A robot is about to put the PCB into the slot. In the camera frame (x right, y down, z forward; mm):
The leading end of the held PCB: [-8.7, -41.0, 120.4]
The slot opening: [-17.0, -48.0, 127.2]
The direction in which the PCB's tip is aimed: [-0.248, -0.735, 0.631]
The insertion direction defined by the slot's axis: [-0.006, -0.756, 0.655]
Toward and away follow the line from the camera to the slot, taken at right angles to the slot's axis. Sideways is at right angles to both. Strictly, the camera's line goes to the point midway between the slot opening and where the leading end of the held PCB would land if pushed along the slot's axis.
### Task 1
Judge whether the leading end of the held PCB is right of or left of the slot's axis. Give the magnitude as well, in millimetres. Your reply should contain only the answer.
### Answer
right, 8 mm

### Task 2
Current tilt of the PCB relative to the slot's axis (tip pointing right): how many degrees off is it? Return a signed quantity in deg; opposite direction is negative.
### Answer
-14

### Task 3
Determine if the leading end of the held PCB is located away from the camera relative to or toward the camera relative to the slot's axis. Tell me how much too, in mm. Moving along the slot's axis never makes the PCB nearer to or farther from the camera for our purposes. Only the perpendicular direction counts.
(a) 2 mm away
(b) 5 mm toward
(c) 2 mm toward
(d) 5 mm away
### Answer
c
